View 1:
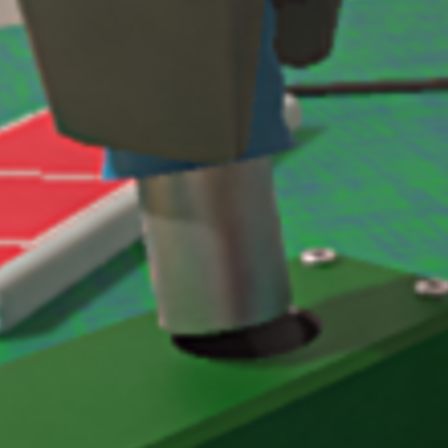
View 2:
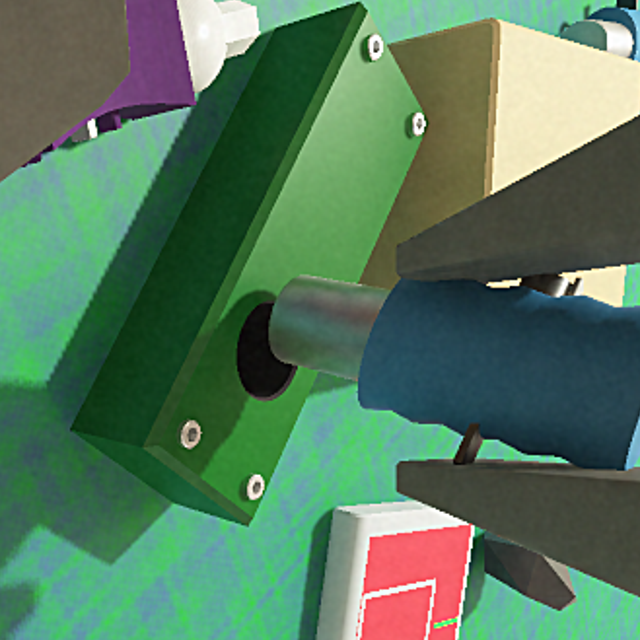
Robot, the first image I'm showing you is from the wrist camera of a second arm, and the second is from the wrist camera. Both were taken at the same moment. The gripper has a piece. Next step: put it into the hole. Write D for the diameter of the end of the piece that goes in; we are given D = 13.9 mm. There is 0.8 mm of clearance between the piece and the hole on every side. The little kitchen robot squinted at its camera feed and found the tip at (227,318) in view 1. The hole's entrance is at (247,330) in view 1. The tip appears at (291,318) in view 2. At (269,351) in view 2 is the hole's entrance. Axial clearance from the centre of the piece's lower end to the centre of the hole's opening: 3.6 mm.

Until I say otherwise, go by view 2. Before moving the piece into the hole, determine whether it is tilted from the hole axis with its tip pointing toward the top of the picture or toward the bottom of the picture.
up

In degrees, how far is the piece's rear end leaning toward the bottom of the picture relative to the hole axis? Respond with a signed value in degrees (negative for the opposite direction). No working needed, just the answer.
8

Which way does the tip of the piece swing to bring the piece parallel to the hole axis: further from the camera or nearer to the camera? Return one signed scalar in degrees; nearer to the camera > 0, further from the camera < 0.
-8

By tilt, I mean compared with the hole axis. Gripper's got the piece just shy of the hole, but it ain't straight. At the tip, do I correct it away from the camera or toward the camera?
Away

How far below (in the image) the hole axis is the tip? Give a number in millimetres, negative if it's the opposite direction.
-5

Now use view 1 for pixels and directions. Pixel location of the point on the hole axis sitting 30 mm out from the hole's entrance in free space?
(226,56)

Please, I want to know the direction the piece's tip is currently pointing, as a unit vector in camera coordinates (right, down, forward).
[0.15, 0.98, 0.11]

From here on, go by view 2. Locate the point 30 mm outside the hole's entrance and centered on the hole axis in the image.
(455,367)

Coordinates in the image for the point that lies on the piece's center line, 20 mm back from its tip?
(418,345)

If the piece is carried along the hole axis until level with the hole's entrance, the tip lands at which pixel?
(273,317)

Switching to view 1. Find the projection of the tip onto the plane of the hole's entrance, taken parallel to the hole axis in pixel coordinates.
(230,350)
